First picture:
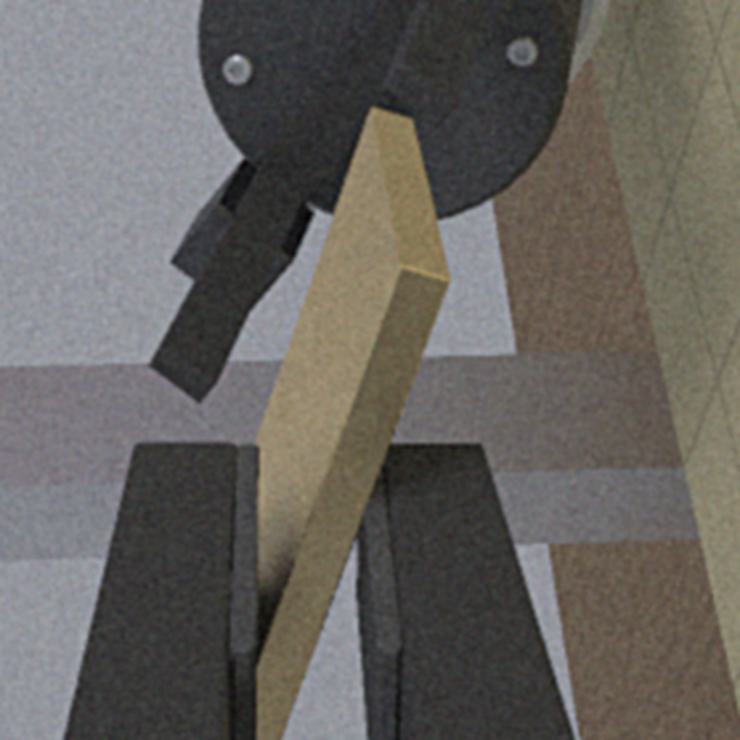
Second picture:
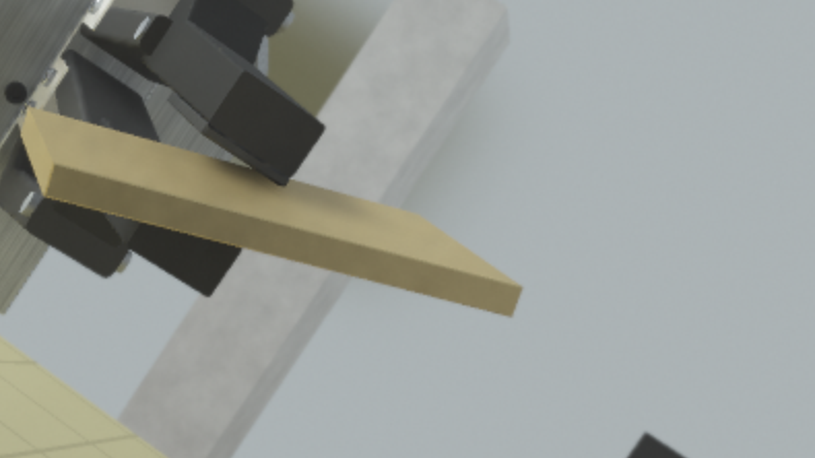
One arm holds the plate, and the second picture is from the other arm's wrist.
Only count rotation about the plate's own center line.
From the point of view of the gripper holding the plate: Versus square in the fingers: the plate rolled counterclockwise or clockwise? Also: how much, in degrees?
Clockwise, 17.5 deg

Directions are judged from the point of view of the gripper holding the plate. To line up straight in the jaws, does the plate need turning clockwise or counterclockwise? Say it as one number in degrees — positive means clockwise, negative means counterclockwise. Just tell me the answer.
-17.5
